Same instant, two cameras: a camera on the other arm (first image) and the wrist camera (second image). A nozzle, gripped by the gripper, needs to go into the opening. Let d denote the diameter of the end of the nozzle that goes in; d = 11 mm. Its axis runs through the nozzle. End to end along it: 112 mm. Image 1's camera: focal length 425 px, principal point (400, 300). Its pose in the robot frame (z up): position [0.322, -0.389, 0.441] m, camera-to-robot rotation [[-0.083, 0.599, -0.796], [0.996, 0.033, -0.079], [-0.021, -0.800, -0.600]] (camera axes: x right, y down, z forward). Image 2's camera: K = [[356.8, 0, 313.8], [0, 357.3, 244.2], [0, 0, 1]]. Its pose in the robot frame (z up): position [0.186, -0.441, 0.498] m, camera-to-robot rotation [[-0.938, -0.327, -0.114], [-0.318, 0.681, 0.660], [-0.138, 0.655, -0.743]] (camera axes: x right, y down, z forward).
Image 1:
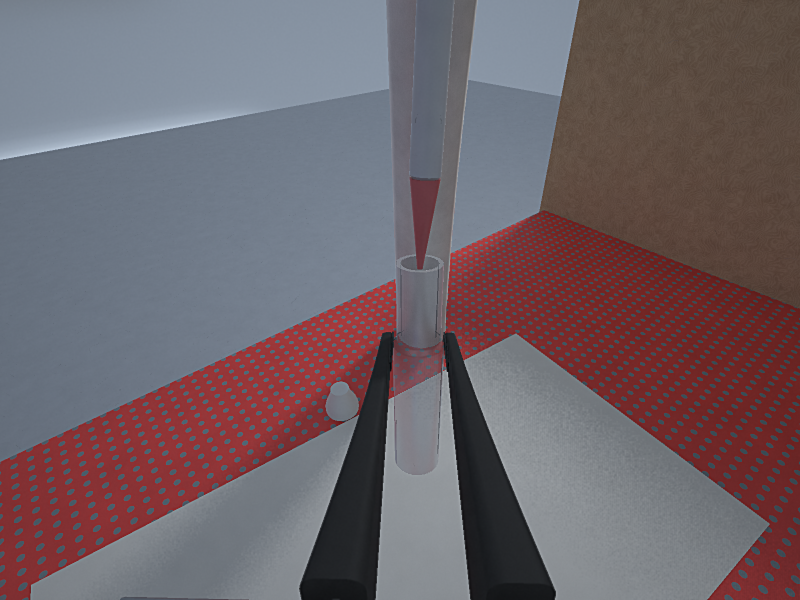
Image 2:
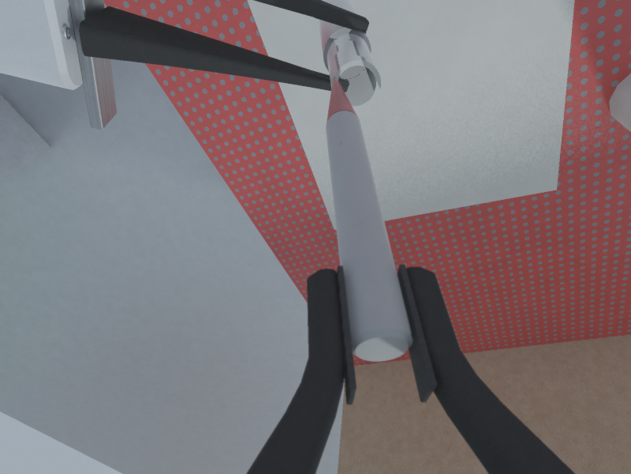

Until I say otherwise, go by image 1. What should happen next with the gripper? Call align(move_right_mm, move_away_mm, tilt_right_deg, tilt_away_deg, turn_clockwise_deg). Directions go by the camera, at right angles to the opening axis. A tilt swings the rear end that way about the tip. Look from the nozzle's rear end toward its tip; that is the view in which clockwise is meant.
align(0.0, 8.9, -2, -1, 0)
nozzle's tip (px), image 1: (419, 268)
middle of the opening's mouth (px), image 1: (419, 262)
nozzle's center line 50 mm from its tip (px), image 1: (427, 129)
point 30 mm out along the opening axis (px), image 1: (421, 188)
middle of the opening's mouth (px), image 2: (356, 86)
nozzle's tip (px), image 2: (335, 81)
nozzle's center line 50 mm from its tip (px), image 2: (347, 153)
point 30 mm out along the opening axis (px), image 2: (366, 121)
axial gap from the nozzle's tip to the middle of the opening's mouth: 1.3 mm
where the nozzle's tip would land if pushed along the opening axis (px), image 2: (335, 80)
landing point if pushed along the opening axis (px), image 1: (419, 271)
